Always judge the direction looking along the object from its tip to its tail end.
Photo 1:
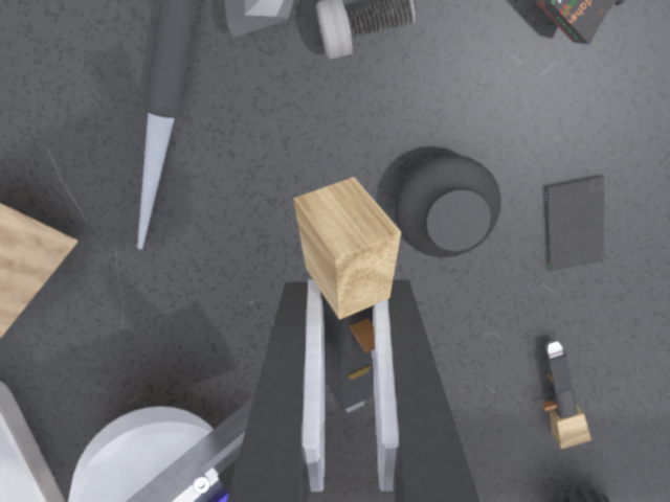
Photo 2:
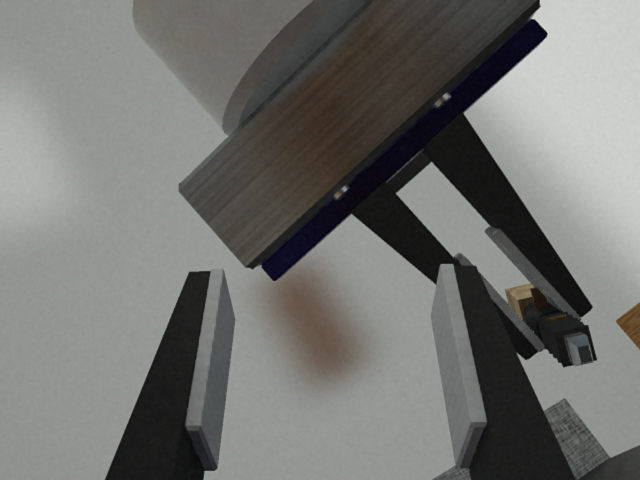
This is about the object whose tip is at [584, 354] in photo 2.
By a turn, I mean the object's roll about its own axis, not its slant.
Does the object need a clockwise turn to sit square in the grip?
No
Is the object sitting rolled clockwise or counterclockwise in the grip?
Clockwise
